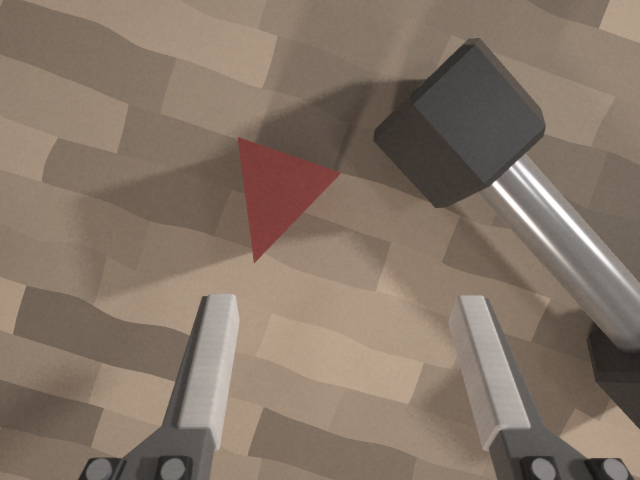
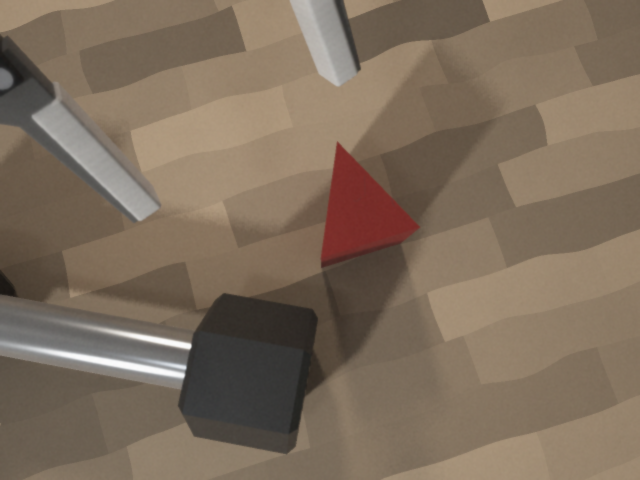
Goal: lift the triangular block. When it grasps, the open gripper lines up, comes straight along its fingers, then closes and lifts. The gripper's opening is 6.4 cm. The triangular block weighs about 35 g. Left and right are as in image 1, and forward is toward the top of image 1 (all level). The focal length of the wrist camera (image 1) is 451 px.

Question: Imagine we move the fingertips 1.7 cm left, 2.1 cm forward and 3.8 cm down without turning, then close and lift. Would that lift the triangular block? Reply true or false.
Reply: false

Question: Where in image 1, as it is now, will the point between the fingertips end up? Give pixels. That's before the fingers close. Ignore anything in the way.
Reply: (293, 226)

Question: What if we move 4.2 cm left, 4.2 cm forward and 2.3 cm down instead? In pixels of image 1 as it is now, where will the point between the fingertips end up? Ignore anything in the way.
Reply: (216, 170)

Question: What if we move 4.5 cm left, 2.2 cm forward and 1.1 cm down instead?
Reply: (202, 230)

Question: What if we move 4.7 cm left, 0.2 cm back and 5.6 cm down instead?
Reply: (223, 277)

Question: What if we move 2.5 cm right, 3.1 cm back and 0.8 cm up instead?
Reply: (432, 418)
